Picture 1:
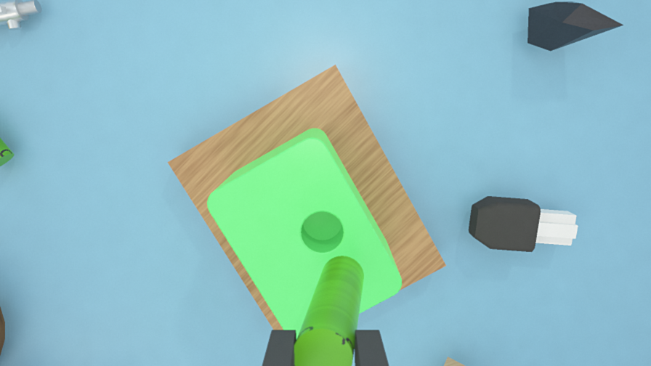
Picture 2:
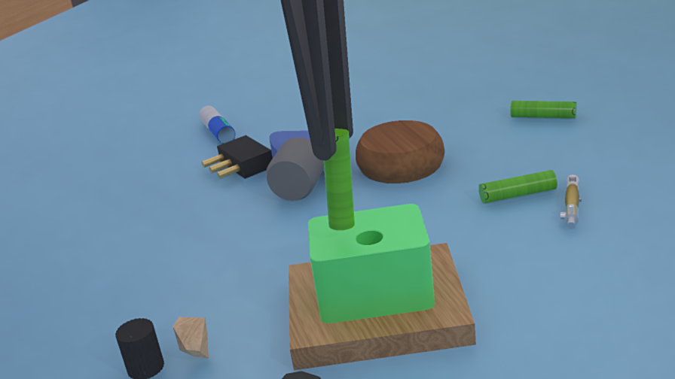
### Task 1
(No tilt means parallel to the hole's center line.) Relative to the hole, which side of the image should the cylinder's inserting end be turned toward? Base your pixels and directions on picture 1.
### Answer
Left
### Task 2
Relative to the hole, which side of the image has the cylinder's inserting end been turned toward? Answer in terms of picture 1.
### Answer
Right
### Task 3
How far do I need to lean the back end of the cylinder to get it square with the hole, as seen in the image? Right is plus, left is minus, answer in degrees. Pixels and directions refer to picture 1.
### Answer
7°
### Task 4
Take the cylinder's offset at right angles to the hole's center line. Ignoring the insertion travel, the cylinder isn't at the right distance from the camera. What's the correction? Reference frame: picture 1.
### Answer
Bring it closer to the camera.
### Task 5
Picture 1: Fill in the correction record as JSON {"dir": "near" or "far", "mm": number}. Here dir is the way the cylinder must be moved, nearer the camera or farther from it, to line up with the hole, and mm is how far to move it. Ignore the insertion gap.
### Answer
{"dir": "near", "mm": 10.4}
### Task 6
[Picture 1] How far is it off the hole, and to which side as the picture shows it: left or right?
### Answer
5.4 mm to the right
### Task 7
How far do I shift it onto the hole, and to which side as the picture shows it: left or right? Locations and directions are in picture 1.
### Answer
5.4 mm to the left
